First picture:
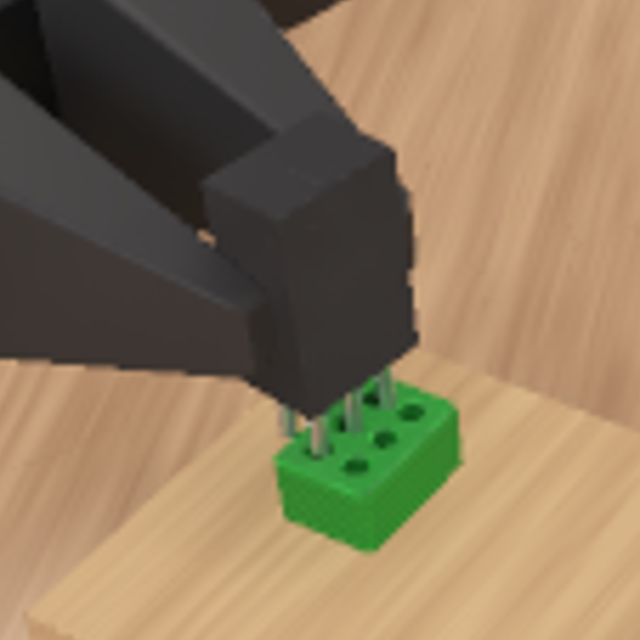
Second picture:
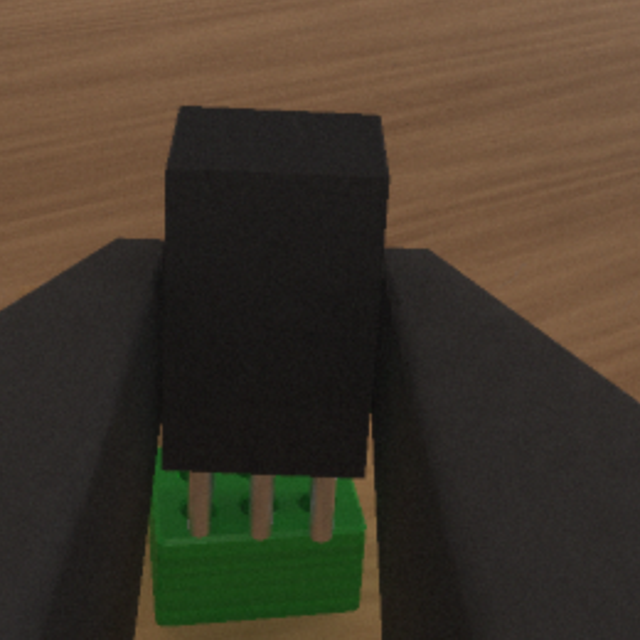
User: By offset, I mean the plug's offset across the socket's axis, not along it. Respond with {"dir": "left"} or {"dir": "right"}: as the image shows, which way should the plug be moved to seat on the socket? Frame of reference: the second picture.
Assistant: {"dir": "left"}
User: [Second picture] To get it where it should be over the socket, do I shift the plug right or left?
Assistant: left
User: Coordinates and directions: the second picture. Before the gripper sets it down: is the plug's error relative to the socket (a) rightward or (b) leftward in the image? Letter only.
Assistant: a
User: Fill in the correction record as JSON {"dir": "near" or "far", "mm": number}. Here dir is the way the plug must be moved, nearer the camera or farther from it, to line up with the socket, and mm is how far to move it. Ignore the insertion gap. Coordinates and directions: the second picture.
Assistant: {"dir": "far", "mm": 4}
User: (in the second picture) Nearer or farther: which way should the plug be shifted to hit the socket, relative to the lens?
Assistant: Farther
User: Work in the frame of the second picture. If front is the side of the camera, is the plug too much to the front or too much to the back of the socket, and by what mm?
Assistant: Too much to the front, 4 mm.
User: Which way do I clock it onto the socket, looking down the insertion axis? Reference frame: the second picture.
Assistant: Counterclockwise
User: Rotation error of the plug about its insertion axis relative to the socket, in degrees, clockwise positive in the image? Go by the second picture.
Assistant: +9
